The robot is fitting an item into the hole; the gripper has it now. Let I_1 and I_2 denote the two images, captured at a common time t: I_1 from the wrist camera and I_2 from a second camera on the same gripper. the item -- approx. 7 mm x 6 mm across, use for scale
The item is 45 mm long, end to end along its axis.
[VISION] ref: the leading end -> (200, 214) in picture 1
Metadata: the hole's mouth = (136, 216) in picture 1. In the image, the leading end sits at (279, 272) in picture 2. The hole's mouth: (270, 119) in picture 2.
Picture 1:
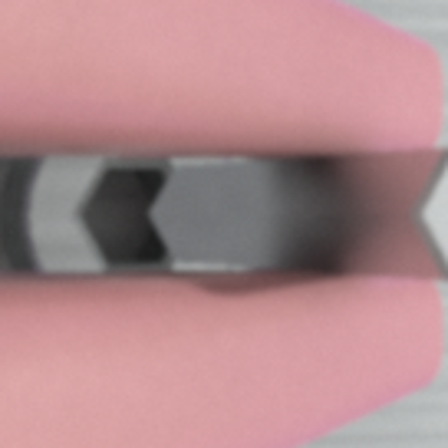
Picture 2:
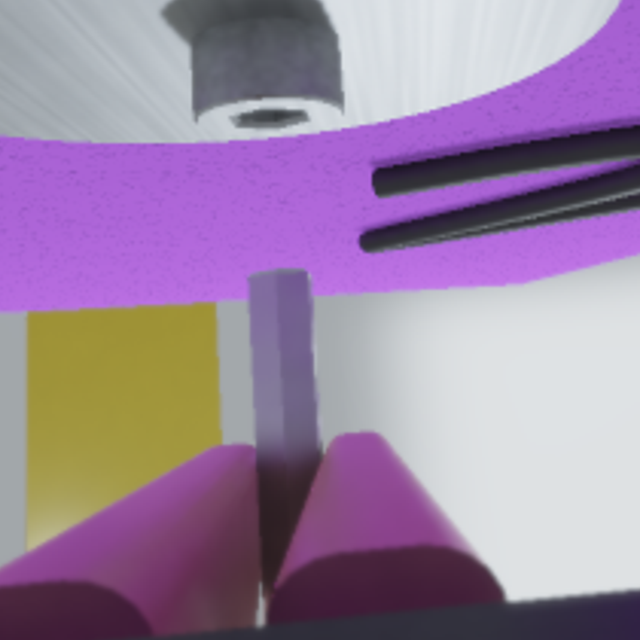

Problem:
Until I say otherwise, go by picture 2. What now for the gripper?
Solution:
It's lined up and straight, so guide it straight in.
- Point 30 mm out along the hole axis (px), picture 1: (271, 216)
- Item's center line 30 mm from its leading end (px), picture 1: (368, 214)
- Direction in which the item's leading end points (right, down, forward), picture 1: [-0.35, 0.00, 0.94]
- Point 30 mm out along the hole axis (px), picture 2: (286, 414)
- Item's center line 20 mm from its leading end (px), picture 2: (291, 479)
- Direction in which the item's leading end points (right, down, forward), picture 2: [-0.09, -0.96, 0.25]
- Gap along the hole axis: 16.1 mm
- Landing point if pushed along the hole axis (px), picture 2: (271, 118)
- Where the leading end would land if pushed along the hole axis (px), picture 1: (134, 214)
